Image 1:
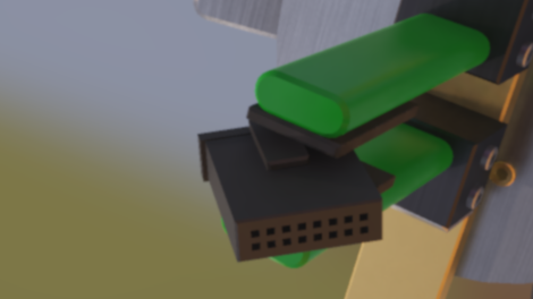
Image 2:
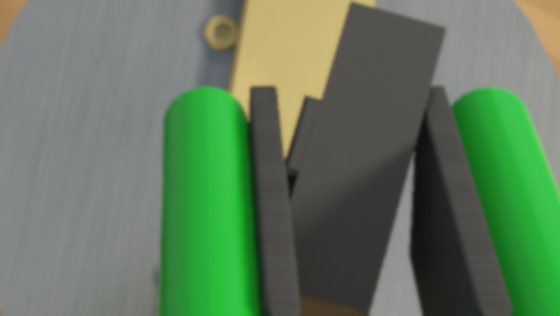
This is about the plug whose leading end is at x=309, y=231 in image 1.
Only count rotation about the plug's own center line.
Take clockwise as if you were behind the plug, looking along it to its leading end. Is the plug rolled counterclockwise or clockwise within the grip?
clockwise

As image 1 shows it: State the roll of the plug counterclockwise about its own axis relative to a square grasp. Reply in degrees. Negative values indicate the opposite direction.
18

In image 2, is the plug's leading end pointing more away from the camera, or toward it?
away
